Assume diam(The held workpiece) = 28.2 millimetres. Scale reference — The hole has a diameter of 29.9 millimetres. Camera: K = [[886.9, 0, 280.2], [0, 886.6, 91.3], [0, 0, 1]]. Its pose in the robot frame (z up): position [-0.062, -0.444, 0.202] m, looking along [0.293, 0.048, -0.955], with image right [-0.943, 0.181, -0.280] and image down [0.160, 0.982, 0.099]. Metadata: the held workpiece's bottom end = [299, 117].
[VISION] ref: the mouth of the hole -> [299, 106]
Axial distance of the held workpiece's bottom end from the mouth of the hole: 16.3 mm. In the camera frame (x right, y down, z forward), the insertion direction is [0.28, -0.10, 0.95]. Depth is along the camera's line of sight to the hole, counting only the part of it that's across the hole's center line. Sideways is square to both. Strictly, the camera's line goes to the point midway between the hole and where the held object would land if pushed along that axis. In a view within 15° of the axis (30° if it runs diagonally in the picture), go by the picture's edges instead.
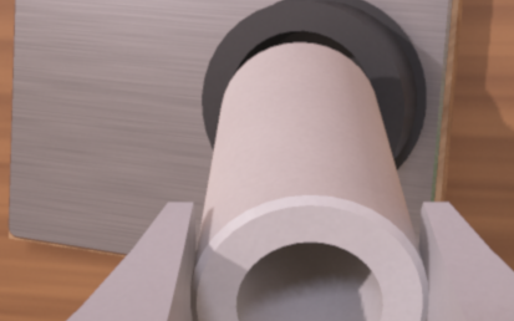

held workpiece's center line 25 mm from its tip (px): [302, 179]
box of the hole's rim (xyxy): [228, 30, 374, 180]
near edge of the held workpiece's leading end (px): [369, 81]
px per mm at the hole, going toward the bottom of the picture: 5.0
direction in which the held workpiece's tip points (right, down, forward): [0.00, -0.35, 0.94]
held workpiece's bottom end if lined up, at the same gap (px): [276, 116]
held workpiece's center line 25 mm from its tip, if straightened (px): [256, 138]
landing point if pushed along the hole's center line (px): [321, 107]
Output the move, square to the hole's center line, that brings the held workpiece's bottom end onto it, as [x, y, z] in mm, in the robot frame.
[4.2, -0.9, 0.0]
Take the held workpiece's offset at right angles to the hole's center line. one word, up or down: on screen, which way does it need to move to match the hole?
up
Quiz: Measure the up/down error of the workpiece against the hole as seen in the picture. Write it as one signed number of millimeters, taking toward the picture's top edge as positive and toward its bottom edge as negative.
-2.0 mm
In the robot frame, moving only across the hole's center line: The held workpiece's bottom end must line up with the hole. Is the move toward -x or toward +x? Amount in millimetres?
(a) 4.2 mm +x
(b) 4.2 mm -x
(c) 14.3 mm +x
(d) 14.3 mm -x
a
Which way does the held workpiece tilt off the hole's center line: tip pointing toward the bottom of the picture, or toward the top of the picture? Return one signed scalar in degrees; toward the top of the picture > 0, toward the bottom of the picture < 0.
20
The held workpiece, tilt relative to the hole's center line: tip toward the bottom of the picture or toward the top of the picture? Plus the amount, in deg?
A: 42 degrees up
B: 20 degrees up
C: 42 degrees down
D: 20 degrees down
B
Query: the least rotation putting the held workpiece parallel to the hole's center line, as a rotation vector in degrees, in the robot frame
[17, 13, 0]
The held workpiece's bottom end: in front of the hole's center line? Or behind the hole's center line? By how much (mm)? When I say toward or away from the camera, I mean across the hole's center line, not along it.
3.9 mm in front
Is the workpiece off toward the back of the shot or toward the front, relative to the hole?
Toward the front
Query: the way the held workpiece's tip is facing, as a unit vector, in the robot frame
[0.22, -0.30, -0.93]
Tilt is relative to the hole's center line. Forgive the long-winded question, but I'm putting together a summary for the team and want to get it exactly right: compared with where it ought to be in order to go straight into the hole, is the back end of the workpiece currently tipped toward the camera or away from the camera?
Toward
